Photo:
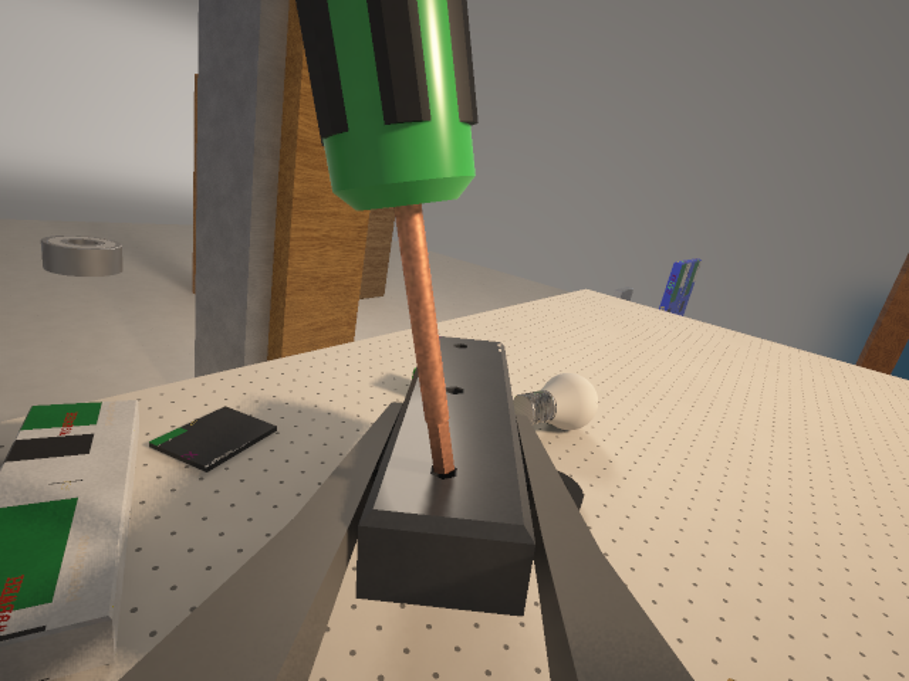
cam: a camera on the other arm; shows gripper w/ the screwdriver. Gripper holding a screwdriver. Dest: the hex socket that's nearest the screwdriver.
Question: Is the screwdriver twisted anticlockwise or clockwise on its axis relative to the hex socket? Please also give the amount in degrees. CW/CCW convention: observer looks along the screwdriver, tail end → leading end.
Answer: 9 degrees anticlockwise
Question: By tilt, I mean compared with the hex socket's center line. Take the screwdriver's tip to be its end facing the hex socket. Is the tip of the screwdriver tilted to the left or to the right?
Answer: The tip is tilted to the right.
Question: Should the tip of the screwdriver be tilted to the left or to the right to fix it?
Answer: The tip should be tilted to the left.
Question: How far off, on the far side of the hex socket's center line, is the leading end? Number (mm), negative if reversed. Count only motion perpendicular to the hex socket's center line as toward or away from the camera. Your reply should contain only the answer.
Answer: 0.0
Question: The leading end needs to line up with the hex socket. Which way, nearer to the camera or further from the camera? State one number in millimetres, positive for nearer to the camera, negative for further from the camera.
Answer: 0.0
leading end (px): (444, 468)
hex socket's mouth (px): (443, 471)
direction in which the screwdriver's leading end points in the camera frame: [0.11, 0.95, 0.29]
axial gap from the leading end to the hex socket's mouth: 0.4 mm
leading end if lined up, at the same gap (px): (444, 468)
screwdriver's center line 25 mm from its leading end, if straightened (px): (456, 337)
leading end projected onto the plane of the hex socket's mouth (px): (443, 471)
